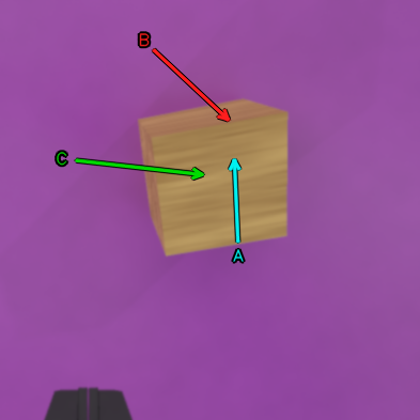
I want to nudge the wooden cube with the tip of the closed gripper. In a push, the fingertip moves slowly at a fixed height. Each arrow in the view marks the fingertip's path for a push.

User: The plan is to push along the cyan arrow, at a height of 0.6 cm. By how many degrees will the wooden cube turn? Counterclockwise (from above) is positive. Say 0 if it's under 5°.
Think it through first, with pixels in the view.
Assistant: The push goes from (237, 241) to (234, 160).
In the view, it goes mostly up.
The center of mass is at (206, 173). Projected to the push's height, it's at (196, 163).
The push's line passes right of the center of mass.
Pushing up, right of the center of mass, turns it counterclockwise.
Answer: 22
